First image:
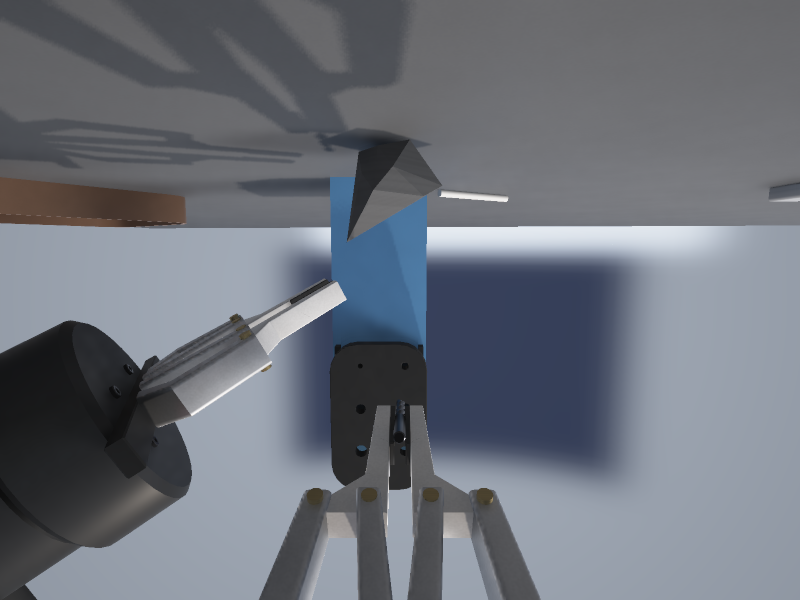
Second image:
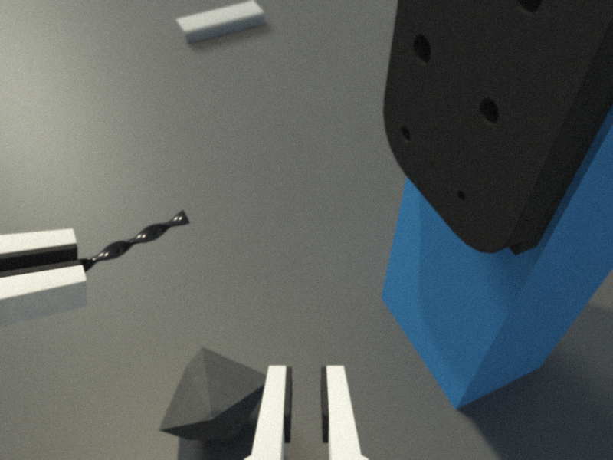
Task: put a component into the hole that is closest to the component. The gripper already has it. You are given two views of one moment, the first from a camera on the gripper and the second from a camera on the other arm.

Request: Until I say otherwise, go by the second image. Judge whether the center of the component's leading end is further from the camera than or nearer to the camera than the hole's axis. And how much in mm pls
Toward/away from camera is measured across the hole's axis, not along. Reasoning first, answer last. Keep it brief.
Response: The second image: leading end at (186, 216), hole at (405, 134)
The first image: leading end at (400, 402), hole at (404, 366)
Let g be the gap along the axis, d the offset away from the second image's camera, and s the offset downward in the second image
s ≈ 3.0 mm
In the second image it looks 57.1 mm out along the axis: 0.87 g + 0.49 d - 0.01 s = 57.1
In the first image it looks 16.0 mm out along the axis: 0.27 g - 0.67 d - 0.69 s = 16.0
Solving: g = 65.9 mm, d = -0.4 mm
Answer: Nearer, 0.4 mm
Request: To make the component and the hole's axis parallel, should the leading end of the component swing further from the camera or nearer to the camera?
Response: Further
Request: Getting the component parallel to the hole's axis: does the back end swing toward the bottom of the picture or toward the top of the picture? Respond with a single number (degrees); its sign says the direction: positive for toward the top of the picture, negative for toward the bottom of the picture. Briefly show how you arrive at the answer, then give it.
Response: Leading end at (186, 216)
20 mm back along its center line: (111, 251)
If it were straight, that would be at (106, 242)
The difference has a component of 10.6 px toward the bottom of the picture
At about 4.13 px/mm, that's 10.6 / 4.13 = 2.6 mm
Its back end leans asin(2.6 / 20) = 7° that way, so its leading end points toward the top of the picture
Answer: 7
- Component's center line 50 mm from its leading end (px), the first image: (399, 429)
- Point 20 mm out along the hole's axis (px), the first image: (405, 375)
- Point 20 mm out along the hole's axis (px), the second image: (343, 153)
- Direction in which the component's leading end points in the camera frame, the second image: [0.89, -0.44, 0.15]
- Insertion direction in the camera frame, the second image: [0.90, -0.32, 0.29]
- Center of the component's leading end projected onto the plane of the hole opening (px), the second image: (409, 144)
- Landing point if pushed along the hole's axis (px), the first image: (400, 363)
